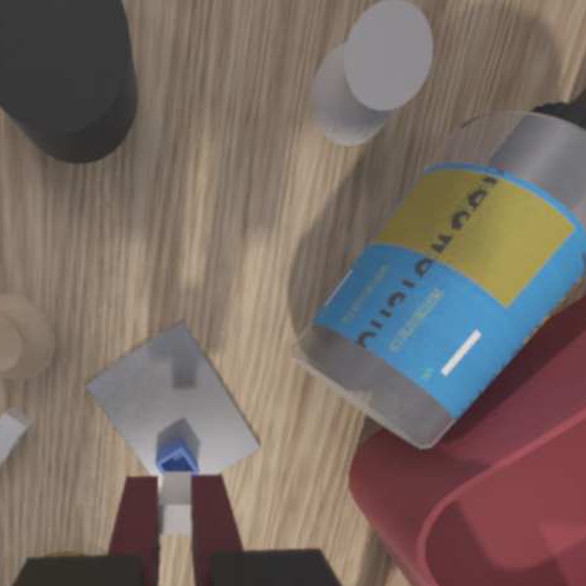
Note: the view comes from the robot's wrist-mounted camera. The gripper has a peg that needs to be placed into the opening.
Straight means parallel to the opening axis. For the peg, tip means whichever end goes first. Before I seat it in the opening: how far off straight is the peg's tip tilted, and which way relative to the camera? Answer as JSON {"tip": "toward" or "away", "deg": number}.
{"tip": "away", "deg": 4}
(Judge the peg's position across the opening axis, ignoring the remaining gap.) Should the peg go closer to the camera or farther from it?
Farther
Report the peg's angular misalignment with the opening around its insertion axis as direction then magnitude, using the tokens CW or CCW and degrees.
CW 32
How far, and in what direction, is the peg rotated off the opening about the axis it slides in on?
32 degrees clockwise
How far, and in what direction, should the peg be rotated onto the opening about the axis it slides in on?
32 degrees counterclockwise
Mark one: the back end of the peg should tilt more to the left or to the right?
right
